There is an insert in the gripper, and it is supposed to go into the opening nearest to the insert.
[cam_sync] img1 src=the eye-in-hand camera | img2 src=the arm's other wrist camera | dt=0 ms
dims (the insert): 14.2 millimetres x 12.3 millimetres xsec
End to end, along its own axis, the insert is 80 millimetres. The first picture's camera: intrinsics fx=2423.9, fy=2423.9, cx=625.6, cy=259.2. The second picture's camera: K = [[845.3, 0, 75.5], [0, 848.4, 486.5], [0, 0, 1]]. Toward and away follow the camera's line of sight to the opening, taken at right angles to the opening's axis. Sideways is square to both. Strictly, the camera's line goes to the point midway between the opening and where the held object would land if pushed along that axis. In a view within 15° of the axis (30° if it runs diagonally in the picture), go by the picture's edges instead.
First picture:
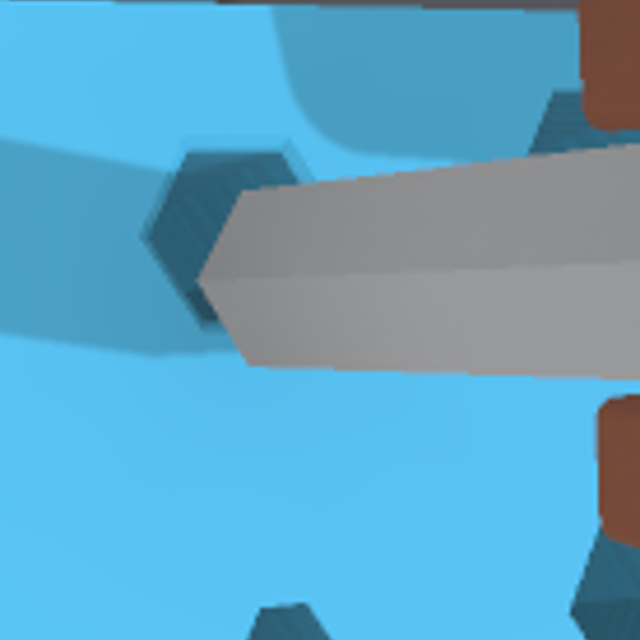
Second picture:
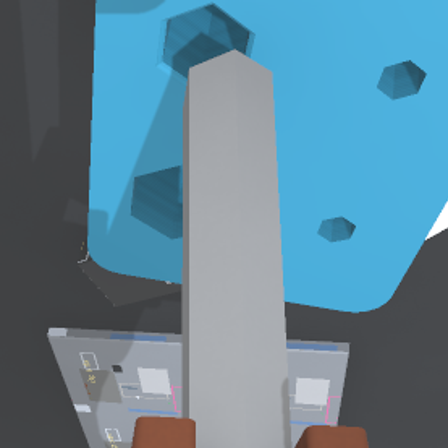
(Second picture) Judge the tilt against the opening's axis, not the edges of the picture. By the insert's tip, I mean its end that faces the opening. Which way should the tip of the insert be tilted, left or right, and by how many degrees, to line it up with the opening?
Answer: Right, 8.1 degrees
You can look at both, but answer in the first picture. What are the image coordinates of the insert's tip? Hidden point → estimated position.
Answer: (288, 277)
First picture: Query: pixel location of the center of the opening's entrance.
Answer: (246, 233)
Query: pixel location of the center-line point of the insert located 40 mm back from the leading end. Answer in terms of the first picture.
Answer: (578, 264)
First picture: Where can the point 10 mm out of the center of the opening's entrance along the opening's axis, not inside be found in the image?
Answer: (301, 208)
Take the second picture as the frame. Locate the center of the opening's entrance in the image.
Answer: (204, 51)
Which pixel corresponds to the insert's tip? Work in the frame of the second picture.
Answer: (226, 87)
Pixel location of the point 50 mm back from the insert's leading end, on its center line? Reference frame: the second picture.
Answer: (232, 372)
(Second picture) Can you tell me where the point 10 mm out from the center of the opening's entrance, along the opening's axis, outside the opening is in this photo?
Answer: (195, 97)
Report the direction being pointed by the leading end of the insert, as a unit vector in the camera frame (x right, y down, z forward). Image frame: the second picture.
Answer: [0.05, -0.92, 0.39]
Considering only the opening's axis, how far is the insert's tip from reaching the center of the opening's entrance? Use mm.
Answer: 6.8 mm
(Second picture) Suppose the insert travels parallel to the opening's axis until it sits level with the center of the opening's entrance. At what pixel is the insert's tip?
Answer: (231, 55)
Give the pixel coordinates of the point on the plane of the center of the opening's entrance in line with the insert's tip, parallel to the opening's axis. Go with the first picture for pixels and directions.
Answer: (251, 291)
